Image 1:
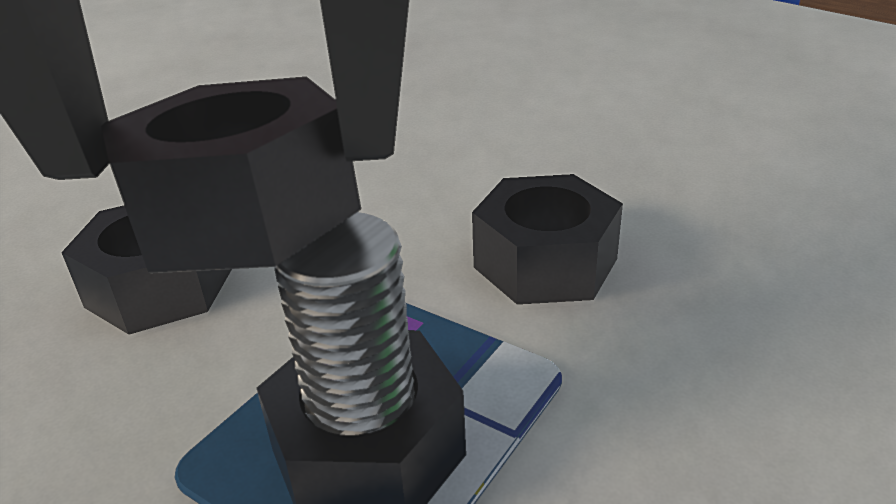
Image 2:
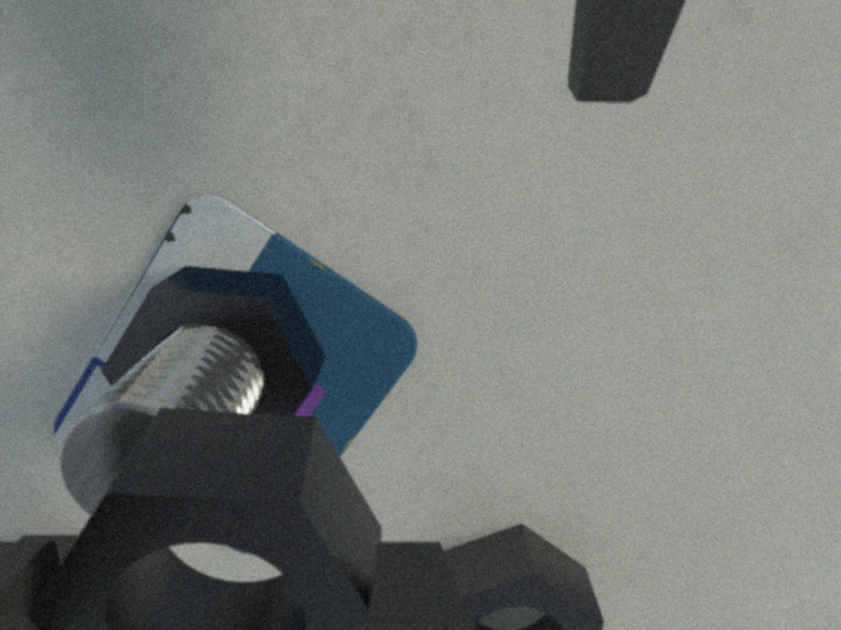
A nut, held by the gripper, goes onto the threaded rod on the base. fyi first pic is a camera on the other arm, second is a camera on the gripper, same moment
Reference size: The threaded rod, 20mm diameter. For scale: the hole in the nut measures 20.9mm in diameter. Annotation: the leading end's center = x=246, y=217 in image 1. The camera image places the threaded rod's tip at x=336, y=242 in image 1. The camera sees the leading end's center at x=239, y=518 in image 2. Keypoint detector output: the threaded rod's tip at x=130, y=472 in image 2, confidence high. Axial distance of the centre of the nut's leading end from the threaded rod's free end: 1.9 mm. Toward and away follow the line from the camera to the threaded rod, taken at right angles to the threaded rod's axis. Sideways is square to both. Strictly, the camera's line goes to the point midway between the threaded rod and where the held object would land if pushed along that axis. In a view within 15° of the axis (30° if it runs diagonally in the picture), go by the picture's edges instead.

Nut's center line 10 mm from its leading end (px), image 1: x=231, y=158
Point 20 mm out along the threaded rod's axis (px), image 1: x=317, y=122
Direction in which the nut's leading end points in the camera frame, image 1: [0.10, 0.86, 0.50]
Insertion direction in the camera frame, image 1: [0.04, 0.82, 0.57]
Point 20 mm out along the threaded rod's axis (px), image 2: x=47, y=573
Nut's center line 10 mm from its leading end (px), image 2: x=222, y=574
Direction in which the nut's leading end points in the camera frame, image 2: [-0.04, -0.37, 0.93]
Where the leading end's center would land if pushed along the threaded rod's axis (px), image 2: x=243, y=510
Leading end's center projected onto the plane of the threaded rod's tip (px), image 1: x=249, y=227
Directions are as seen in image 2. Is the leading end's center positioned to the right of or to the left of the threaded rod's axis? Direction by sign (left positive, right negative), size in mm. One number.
-15
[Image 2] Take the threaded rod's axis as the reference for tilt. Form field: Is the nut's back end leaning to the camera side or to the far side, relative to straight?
The back end leans 2° to the far side.
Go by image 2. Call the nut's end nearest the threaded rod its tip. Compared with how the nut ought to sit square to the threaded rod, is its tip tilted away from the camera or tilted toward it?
Toward it
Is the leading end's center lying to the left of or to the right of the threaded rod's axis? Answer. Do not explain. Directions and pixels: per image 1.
Left
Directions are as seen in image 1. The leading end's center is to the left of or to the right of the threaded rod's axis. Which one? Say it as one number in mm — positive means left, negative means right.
13
